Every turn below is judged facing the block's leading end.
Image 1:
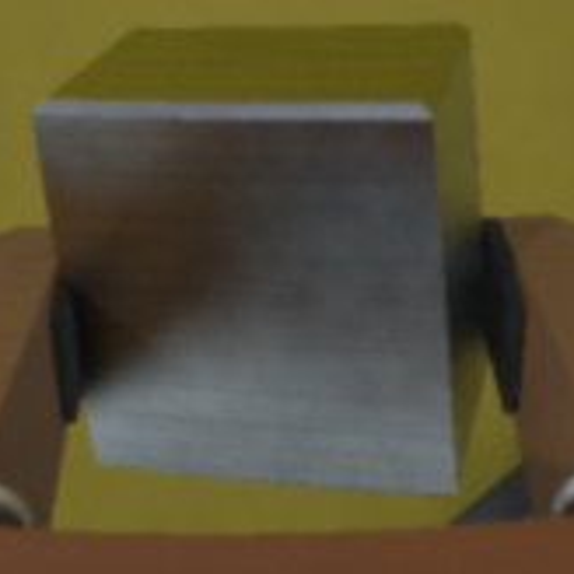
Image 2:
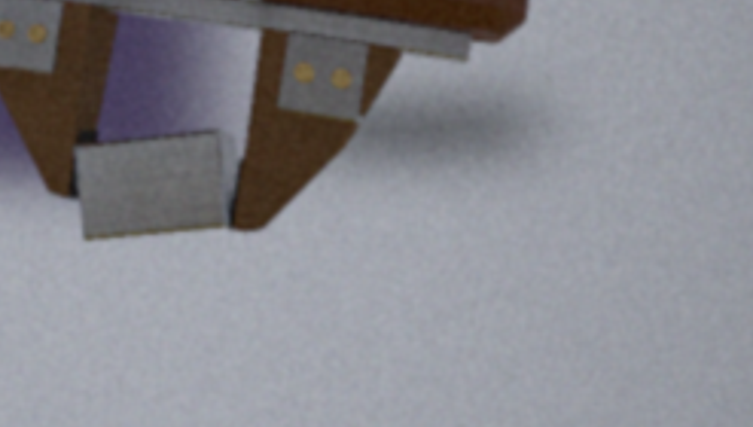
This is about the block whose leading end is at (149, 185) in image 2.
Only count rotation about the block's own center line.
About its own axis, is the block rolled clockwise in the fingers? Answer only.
no

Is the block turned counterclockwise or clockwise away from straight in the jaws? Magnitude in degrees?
counterclockwise, 16.0°
